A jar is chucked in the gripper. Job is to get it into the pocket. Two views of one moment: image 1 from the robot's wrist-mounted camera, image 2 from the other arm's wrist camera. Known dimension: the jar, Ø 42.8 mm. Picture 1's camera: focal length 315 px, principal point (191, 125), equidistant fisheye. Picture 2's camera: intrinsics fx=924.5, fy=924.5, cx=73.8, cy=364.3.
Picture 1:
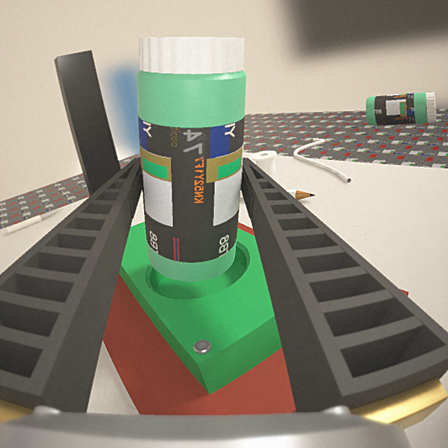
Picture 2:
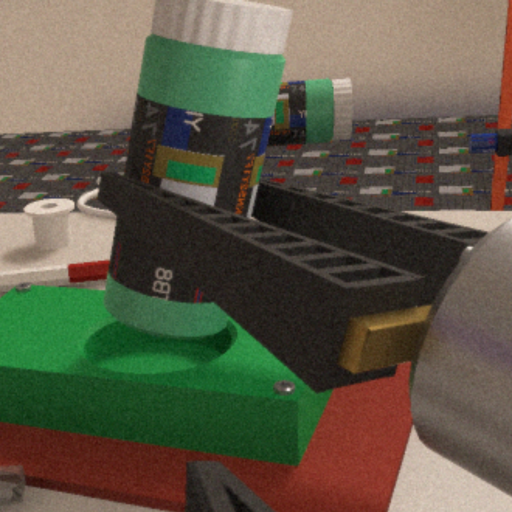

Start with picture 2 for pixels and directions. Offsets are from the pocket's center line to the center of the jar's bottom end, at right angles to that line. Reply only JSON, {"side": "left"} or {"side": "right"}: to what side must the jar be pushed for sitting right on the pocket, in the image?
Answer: {"side": "left"}
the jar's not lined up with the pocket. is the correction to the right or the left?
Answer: to the left
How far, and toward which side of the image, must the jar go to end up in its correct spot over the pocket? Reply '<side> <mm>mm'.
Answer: left 3mm
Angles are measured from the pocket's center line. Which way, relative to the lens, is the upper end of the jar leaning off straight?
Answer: Away from the lens
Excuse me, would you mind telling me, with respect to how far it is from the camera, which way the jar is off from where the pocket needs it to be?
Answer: Too near the camera
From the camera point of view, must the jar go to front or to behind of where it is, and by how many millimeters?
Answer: To behind, 5 mm
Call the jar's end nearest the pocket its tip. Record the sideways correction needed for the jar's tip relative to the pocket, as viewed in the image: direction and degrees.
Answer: Right, 14.2°
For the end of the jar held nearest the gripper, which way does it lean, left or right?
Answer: right
